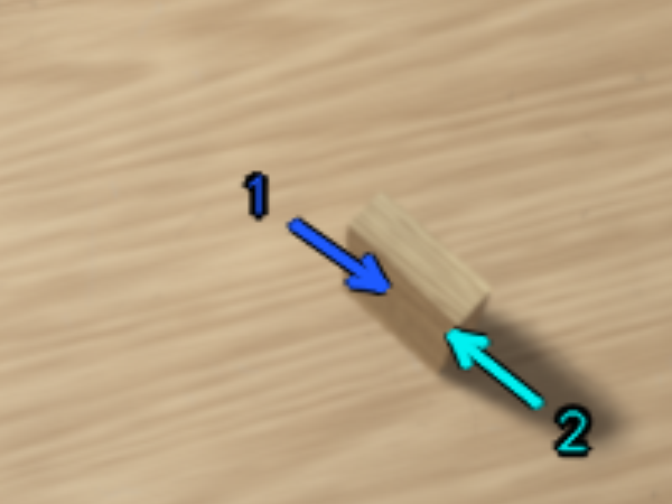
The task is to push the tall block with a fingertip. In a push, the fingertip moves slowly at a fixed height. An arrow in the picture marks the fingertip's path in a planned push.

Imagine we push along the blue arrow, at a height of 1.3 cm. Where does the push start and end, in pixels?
From [295, 225] to [382, 286]

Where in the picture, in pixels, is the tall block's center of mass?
[411, 288]

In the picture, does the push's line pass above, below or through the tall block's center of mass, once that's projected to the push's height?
Through it

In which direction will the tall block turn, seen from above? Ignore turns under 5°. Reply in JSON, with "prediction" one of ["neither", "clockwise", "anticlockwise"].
{"prediction": "neither"}
